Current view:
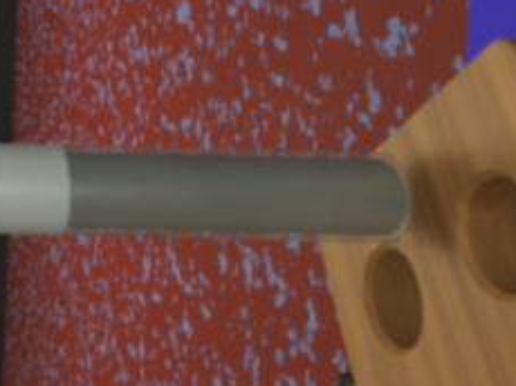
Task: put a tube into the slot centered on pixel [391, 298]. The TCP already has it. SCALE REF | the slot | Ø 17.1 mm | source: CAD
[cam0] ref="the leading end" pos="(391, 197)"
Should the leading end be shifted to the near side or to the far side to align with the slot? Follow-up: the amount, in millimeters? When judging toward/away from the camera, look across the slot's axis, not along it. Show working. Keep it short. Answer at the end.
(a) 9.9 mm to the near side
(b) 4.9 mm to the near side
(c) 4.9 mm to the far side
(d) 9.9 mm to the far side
Leading end at (391, 197), slot at (391, 298)
Gap along the axis ≈ 3.5 mm
Pushed straight in, it lands at (411, 197)
Its miss has a component of 31.1 px to the near side
Scale that way ≈ 3.15 px/mm
Offset = 31.1 / 3.15 = 9.9 mm
Final answer: d
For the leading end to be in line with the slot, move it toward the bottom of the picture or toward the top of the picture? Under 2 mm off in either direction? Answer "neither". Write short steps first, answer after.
Leading end at (391, 197), slot at (391, 298)
Gap along the axis ≈ 3.5 mm
Pushed straight in, it lands at (411, 197)
Its miss has a component of 102.3 px toward the top of the picture
Scale that way ≈ 5.88 px/mm
Offset = 102.3 / 5.88 = 17.4 mm
Final answer: Down
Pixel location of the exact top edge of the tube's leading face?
(386, 156)
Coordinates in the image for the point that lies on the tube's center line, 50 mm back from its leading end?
(101, 190)
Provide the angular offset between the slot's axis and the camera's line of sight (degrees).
62°
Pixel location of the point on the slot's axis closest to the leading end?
(371, 298)
